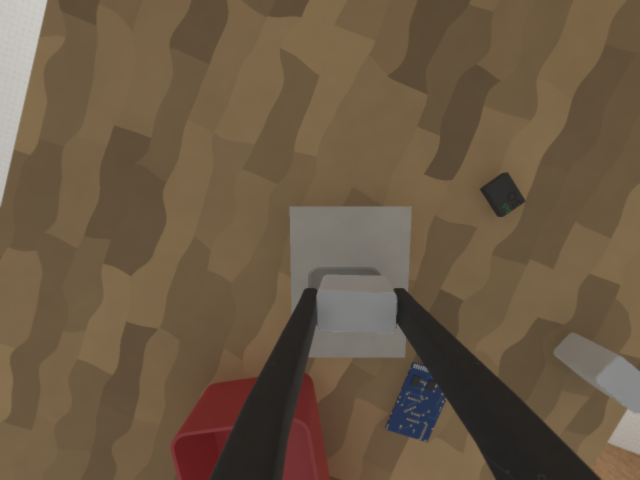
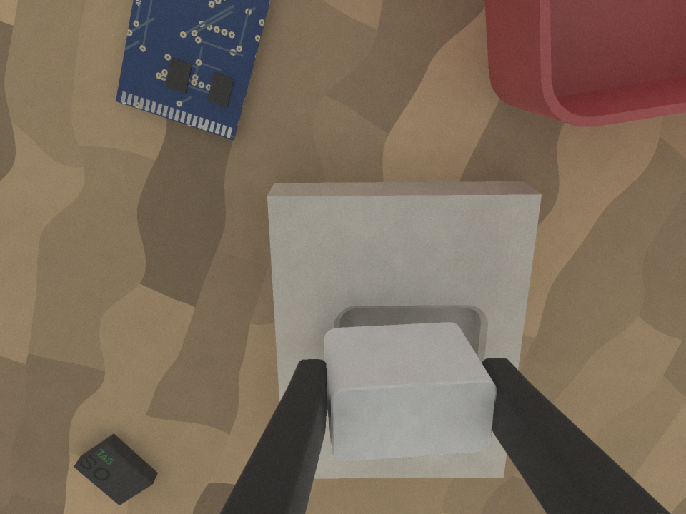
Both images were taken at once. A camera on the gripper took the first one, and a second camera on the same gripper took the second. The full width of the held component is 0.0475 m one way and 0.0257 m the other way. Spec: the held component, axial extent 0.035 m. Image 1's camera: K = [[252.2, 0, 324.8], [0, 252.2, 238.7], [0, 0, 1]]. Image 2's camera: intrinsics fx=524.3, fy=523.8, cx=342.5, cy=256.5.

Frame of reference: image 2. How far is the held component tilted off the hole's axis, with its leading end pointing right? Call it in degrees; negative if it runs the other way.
-5
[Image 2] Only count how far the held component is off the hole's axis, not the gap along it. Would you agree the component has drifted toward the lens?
Yes
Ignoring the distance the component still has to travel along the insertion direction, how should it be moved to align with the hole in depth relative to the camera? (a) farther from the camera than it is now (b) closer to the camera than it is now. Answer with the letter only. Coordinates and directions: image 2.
a
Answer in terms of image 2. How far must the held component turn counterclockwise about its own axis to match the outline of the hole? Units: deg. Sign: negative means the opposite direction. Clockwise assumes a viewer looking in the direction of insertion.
0
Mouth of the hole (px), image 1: (344, 288)
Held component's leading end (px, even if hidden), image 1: (354, 292)
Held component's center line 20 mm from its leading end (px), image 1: (355, 302)
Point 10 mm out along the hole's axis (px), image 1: (345, 292)
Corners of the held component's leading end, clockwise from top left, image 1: (323, 274), (387, 276), (386, 309), (323, 307)
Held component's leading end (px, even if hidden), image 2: (392, 356)
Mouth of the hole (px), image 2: (409, 346)
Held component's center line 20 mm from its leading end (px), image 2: (403, 390)
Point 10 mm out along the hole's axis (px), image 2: (413, 361)
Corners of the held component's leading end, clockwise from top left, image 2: (325, 329), (459, 322), (454, 382), (326, 390)
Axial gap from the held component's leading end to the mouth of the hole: 7.4 mm
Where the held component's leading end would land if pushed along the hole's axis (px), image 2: (390, 345)
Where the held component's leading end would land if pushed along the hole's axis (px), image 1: (353, 288)
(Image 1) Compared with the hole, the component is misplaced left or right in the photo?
Right
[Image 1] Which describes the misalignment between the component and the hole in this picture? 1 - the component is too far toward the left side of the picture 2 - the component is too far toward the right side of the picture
2
